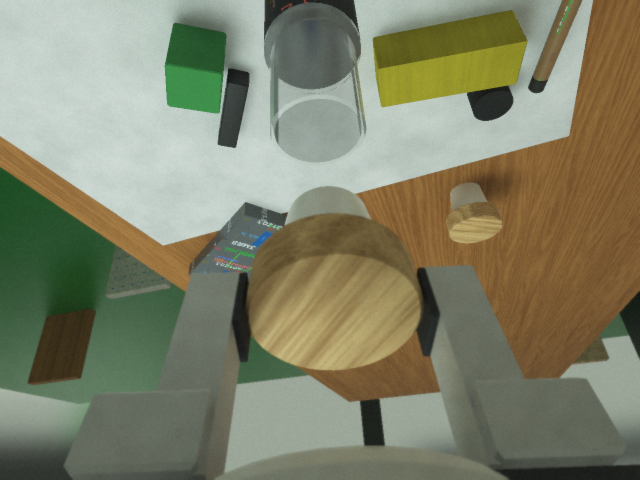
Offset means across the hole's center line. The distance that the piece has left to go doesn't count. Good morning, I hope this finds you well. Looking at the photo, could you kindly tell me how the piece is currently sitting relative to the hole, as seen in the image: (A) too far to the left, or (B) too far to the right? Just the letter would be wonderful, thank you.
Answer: B

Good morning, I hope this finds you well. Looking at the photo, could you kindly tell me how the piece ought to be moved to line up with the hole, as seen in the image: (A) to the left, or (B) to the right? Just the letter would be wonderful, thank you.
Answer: A

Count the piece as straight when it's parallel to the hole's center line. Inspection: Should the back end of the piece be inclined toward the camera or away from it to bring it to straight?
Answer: The back end should be inclined 21° away from the camera.

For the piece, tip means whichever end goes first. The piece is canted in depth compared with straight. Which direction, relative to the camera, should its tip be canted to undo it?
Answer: Toward the camera
